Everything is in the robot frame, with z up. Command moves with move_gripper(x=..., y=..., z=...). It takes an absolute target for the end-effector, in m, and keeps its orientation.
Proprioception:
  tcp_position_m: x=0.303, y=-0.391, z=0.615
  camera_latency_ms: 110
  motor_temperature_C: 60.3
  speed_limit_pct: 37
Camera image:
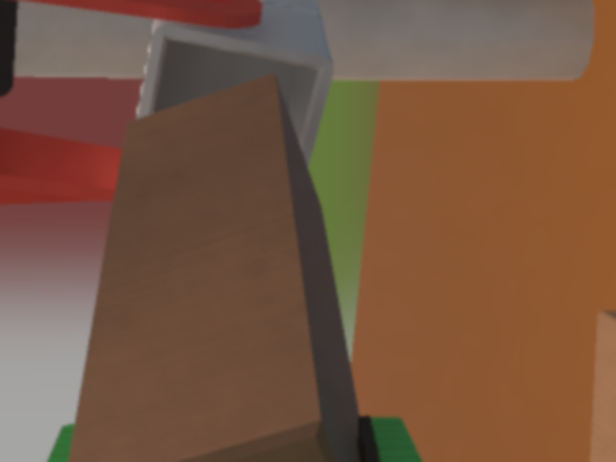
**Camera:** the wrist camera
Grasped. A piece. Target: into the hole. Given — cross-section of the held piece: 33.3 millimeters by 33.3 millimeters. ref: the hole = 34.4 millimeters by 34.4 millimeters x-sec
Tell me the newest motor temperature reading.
60.3 C
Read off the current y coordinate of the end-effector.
-0.391 m
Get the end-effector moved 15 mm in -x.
move_gripper(x=0.288, y=-0.391, z=0.615)
